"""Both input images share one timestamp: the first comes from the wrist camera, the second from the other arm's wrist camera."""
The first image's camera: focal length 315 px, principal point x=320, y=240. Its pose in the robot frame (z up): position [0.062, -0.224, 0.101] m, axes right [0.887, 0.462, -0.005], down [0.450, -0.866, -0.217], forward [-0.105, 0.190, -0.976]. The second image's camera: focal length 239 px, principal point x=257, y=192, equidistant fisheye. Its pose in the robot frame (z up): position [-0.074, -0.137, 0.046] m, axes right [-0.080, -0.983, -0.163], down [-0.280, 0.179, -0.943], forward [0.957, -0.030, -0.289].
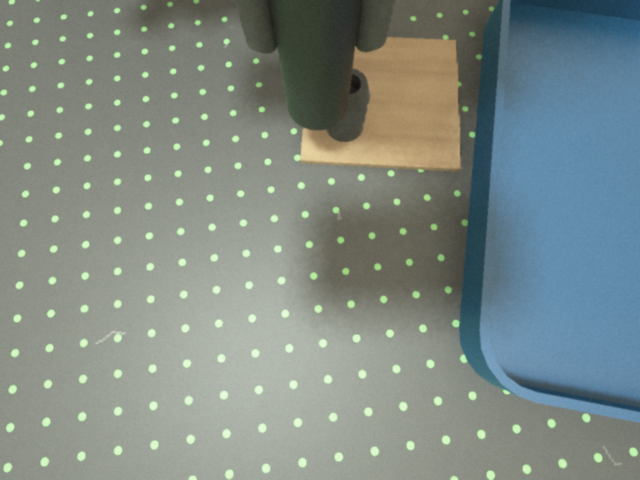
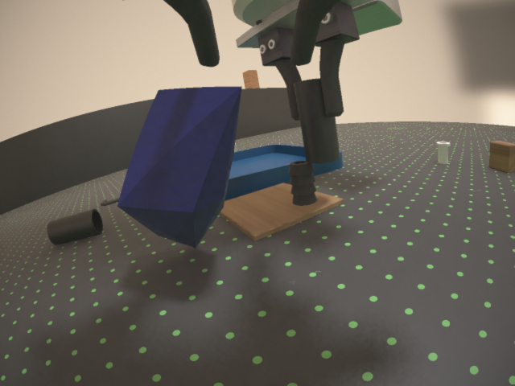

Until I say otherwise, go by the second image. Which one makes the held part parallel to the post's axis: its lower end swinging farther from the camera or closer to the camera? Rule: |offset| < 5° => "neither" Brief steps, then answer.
If it were straight, the held part would be seen about 79° from end-on
It's seen about 78° from end-on
Its top leans 79 - 78 = 1° closer to the camera, so its lower end points farther from the camera
Answer: neither
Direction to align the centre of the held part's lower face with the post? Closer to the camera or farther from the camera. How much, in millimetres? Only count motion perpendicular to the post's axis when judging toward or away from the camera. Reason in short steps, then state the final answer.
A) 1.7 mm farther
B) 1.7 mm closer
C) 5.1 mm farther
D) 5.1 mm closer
The second image: lower end at x=323, y=159, post at x=300, y=162
The first image: lower end at x=317, y=104, post at x=349, y=83
Let g be the gap along the axis, d the offset away from the second image's camera, and s the offset to the right in the second image
s ≈ 11.4 mm
In the second image it looks 0.2 mm out along the axis: 0.98 g + 0.19 d - 0.01 s = 0.2
In the first image it looks -8.1 mm across the axis (right is positive): 0.81 d - 0.59 s = -8.1
Solving: g = 0.6 mm, d = -1.7 mm
Answer: A
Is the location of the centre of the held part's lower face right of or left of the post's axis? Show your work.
Lower end at x=323, y=159, post at x=300, y=162
Gap along the axis ≈ 0.7 mm
Pushed straight on, it lands at x=323, y=160
Its miss has a component of 23.0 px right
Scale that way ≈ 2.02 px/mm
Offset = 23.0 / 2.02 = 11.4 mm
Answer: right
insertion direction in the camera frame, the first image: [0.01, 0.22, 0.98]
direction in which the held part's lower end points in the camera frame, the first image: [0.01, 0.24, 0.97]
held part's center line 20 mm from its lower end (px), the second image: x=317, y=118
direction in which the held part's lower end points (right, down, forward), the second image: [0.18, 0.94, 0.30]
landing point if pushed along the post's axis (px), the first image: x=317, y=105
